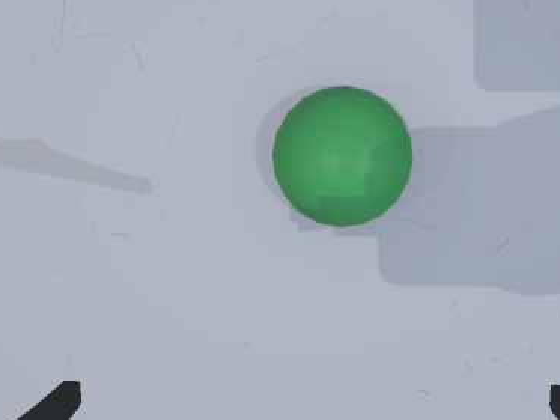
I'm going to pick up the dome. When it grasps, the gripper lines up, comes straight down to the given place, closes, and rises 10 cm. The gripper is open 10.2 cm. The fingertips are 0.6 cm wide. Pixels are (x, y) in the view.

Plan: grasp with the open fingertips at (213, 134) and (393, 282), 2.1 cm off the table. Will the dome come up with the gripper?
No.
